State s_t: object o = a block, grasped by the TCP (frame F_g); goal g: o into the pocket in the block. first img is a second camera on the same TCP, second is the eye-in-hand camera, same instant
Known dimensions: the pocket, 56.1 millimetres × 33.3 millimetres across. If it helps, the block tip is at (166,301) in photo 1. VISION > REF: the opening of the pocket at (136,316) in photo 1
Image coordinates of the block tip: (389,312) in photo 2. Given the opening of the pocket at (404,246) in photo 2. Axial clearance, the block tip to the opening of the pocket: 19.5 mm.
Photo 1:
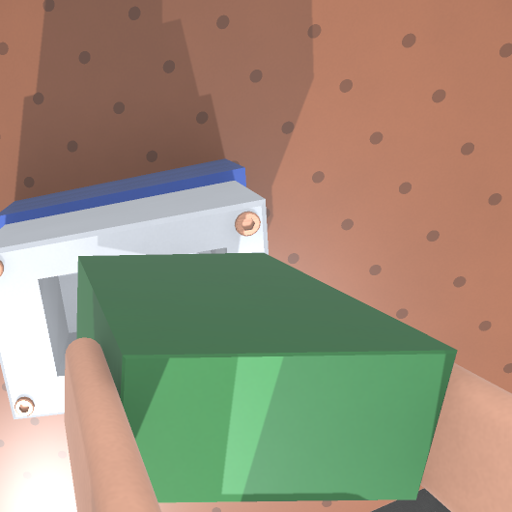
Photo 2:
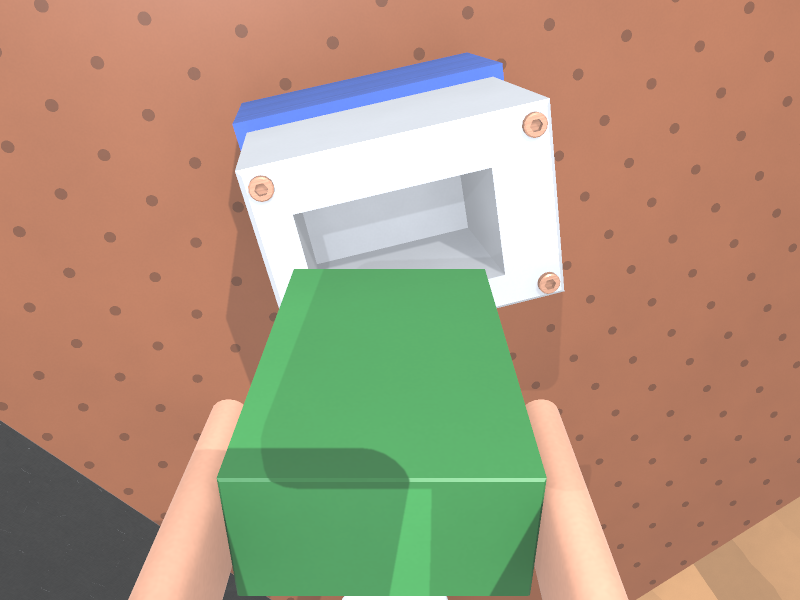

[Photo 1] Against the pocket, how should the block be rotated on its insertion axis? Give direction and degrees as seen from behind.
Anticlockwise 11°
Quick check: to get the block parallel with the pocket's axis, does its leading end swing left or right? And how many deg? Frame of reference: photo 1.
9° right
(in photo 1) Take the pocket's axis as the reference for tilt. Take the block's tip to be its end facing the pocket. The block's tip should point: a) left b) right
b
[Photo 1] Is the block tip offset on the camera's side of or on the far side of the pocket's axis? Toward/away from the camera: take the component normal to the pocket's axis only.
camera's side
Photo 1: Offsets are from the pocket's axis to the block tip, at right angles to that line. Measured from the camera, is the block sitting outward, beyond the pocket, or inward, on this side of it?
Inward
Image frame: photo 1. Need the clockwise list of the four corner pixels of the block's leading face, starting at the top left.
(79,257), (261,253), (249,343), (77,346)
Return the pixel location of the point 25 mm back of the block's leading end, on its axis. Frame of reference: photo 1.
(191,330)
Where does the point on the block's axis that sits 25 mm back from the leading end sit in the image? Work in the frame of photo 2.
(388,364)
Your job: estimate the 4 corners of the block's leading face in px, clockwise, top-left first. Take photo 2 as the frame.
(295,269), (483,269), (477,352), (302,352)
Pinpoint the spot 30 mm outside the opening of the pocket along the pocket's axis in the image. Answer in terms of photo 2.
(425,290)
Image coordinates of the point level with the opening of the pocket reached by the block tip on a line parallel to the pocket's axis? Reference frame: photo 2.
(380,282)
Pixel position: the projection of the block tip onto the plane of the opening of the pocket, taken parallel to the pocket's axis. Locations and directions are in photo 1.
(162,282)
